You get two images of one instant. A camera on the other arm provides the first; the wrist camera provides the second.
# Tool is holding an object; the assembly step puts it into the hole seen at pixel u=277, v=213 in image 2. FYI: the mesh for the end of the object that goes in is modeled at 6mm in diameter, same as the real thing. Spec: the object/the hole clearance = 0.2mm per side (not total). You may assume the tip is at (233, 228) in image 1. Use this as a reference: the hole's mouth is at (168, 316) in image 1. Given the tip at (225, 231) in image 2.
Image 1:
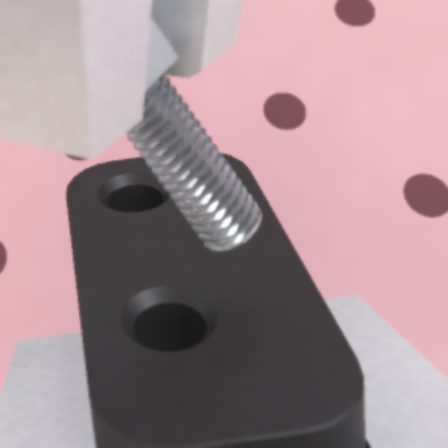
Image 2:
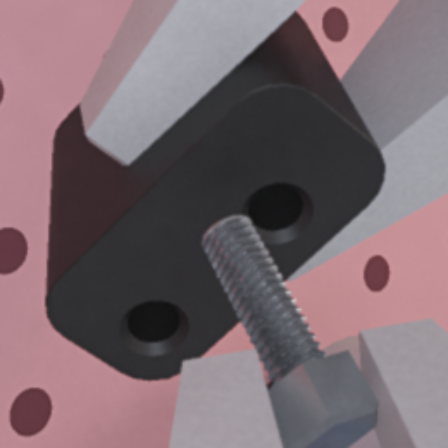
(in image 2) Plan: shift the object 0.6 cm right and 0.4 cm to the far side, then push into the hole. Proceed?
No. Swing the object's tail end 12° left and 25° to the near side, pivoting on its tip. Then make that move, and guide it straight in.
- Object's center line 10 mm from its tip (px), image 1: (173, 143)
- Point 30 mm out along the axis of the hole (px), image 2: (351, 431)
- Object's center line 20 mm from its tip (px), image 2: (320, 410)
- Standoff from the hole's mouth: 0.6 cm
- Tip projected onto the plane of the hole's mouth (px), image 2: (217, 198)
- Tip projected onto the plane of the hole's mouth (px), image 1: (237, 285)
